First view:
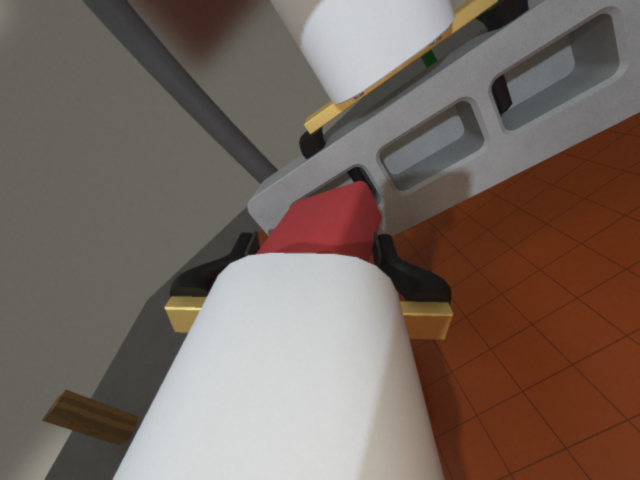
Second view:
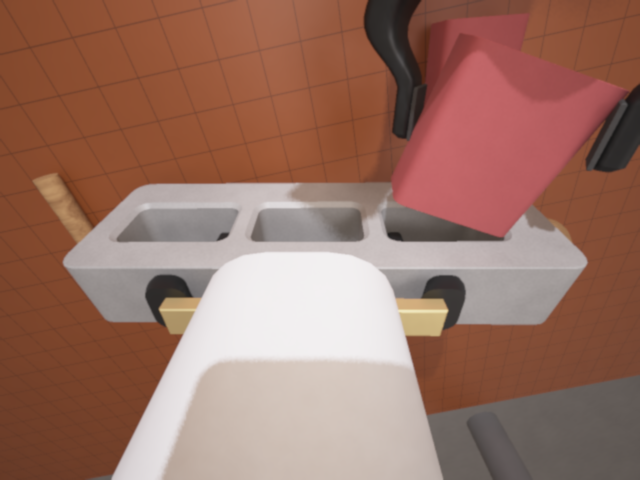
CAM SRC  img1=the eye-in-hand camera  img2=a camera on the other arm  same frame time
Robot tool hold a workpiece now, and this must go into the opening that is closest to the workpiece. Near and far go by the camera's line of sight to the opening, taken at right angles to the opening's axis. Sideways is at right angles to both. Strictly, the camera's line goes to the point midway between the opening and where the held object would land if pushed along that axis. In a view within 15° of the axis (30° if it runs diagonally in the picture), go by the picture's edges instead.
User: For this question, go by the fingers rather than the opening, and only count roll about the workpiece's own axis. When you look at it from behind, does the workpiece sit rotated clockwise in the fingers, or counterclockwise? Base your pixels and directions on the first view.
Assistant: counterclockwise
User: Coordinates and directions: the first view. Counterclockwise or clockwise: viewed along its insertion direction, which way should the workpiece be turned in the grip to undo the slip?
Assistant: It should be turned clockwise in the grip.
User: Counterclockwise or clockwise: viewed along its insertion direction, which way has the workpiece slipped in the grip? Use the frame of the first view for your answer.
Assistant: It has slipped counterclockwise in the grip.
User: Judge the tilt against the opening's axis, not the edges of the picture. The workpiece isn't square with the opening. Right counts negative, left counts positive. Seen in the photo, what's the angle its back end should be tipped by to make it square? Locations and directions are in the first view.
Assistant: -14°
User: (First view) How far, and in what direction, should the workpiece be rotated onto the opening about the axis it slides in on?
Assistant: 8 degrees counterclockwise
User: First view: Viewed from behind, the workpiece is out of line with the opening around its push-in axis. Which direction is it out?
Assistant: Clockwise
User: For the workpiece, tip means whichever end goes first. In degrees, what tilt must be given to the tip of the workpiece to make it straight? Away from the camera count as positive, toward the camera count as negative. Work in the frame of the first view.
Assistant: +9°
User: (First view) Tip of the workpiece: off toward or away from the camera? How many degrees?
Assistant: Toward, 9°
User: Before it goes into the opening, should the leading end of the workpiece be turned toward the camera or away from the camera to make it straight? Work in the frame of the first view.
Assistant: away
